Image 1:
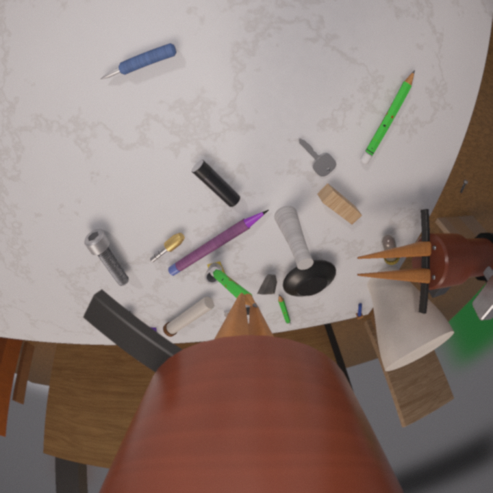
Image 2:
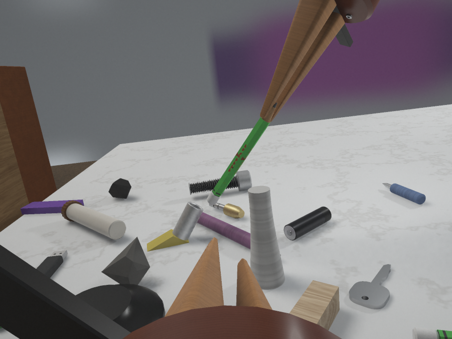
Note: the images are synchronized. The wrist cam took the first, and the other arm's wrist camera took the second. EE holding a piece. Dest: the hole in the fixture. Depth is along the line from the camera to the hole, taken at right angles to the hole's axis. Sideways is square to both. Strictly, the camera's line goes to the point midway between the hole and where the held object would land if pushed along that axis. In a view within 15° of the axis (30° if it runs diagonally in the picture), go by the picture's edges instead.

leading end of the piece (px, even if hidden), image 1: (214, 271)
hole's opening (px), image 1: (212, 277)
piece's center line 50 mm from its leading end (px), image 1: (229, 283)
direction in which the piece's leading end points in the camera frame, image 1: [-0.36, -0.11, 0.93]
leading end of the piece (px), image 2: (210, 201)
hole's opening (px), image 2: (195, 205)
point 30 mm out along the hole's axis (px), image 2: (210, 177)
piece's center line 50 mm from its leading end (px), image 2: (238, 159)
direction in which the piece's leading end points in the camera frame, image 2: [-0.49, 0.75, 0.45]
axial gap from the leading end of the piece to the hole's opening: 10 mm
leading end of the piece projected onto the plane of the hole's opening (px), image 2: (205, 211)
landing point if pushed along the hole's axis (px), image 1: (215, 268)
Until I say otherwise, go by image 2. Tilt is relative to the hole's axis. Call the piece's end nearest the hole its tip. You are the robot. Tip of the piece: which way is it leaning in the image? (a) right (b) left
b
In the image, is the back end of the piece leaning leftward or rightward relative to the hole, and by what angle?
Rightward, 5°
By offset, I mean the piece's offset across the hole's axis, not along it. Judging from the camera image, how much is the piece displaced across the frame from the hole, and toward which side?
10 mm toward the right
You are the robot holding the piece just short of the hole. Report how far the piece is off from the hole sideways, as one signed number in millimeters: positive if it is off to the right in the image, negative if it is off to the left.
+10 mm
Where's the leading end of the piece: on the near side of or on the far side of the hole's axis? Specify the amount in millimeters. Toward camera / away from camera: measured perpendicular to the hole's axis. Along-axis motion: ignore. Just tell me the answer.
near side, 3 mm
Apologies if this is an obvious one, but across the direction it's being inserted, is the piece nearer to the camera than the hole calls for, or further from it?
nearer
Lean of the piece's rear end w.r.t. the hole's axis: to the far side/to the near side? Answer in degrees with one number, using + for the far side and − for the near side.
-21
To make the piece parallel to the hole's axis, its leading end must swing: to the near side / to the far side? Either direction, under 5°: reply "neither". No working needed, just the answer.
near side
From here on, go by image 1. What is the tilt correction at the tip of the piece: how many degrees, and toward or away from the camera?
12° toward the camera
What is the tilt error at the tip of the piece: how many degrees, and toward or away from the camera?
12° away from the camera
